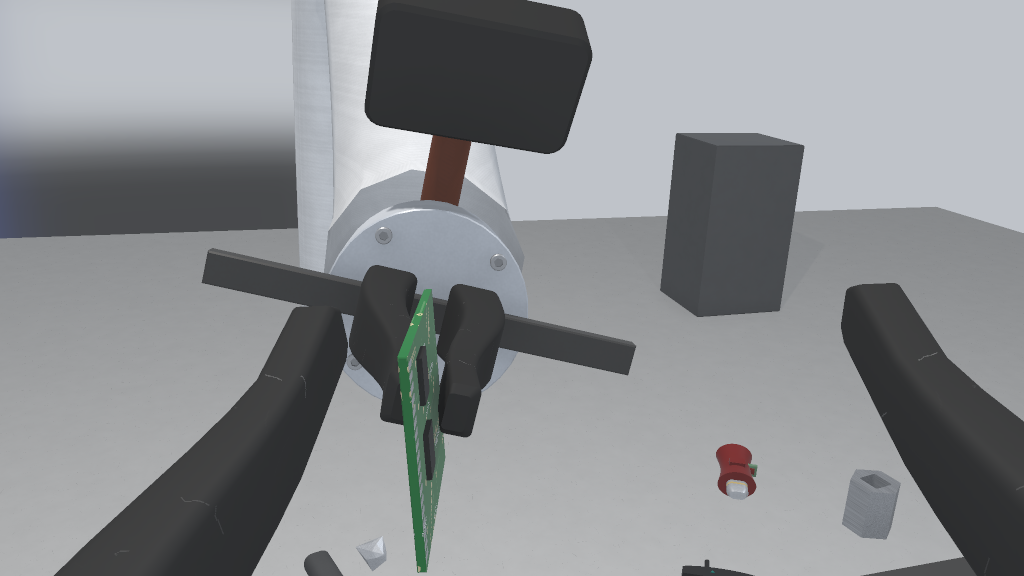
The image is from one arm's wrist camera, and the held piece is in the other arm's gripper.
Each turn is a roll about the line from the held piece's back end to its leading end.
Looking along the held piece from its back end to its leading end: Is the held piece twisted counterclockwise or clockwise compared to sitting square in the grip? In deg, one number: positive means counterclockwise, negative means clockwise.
-17.7
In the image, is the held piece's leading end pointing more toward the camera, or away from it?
Toward
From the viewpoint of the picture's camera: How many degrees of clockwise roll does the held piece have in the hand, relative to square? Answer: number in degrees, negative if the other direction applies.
-17.7
